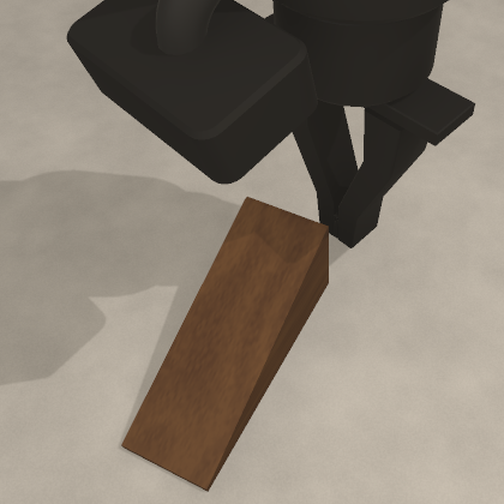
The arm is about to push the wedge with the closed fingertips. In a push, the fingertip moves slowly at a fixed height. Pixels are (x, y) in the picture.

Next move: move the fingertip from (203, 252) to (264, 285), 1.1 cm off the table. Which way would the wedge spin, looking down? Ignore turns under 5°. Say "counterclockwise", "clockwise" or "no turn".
clockwise
